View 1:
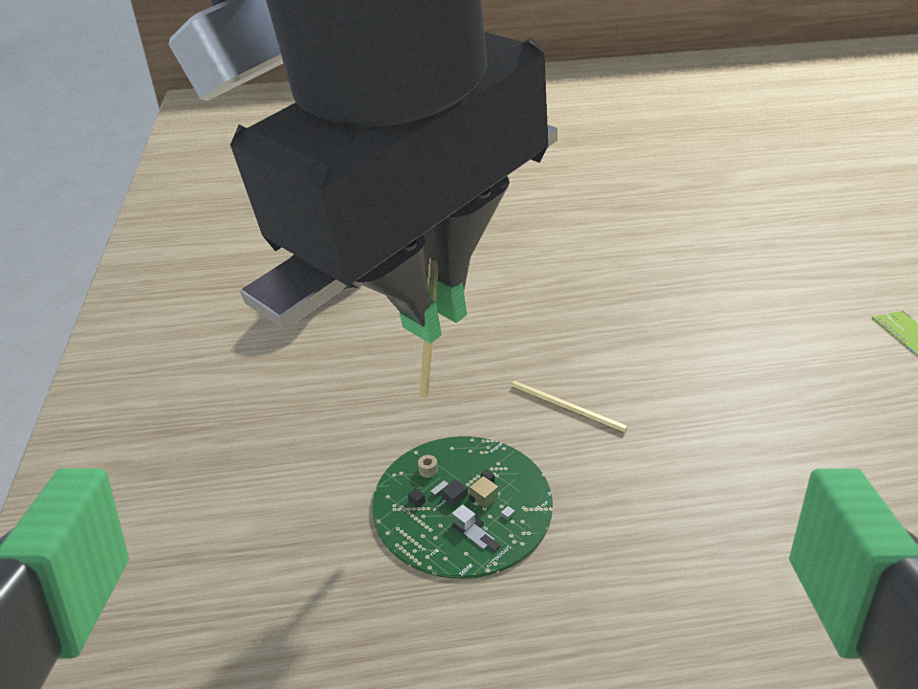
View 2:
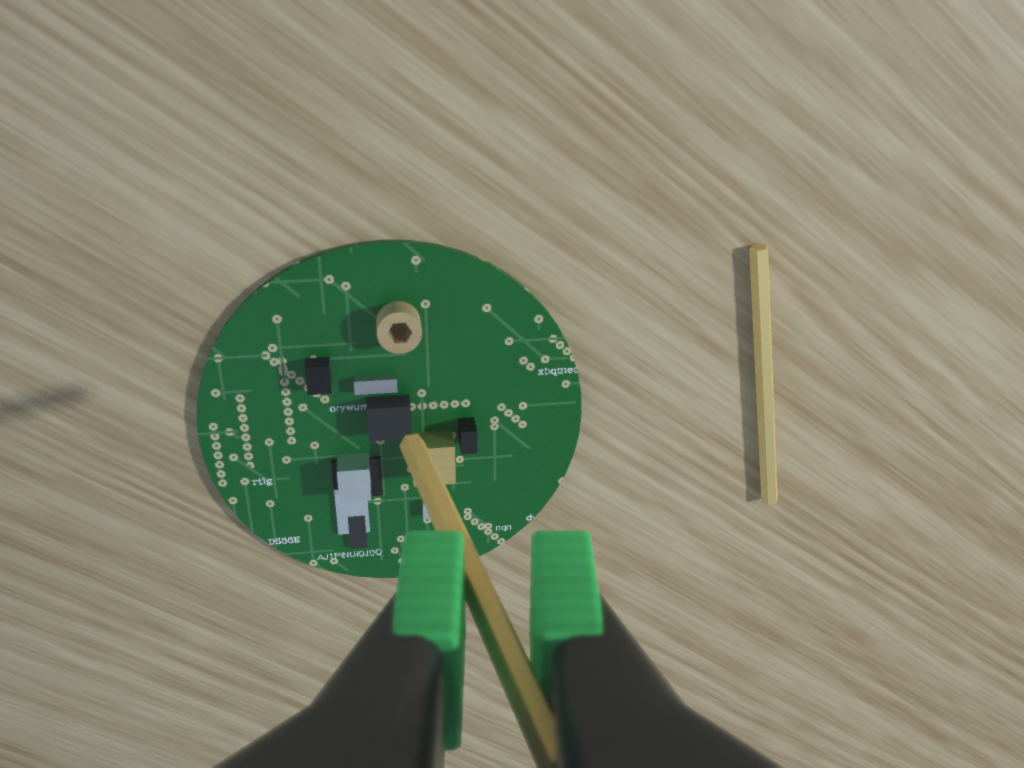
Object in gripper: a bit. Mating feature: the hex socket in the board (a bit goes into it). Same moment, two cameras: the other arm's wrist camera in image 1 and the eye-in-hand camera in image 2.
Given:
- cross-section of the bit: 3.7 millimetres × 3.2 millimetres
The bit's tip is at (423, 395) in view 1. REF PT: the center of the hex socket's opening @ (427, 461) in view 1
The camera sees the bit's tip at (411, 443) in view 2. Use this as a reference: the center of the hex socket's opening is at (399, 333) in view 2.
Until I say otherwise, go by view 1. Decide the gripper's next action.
Tilt the bit's back end 6.8 degrees to the left and 6.6 degrees nearer to the camera, pivoting on its leading end. Then slide it straight in.

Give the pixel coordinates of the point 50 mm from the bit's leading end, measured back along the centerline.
(432, 282)

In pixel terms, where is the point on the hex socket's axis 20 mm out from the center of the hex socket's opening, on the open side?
(425, 427)

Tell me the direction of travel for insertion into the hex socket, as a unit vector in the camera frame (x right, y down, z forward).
[0.02, 0.79, 0.61]

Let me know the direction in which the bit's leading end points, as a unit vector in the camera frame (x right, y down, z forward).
[-0.09, 0.86, 0.51]

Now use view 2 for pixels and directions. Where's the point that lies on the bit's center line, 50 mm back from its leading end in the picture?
(526, 695)

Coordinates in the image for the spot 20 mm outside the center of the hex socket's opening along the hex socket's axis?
(405, 383)

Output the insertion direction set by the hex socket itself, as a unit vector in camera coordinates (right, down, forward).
[-0.14, -0.45, 0.88]

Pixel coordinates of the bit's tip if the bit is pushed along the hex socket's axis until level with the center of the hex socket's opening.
(399, 335)

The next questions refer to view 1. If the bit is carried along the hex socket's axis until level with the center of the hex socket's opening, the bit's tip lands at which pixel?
(428, 462)
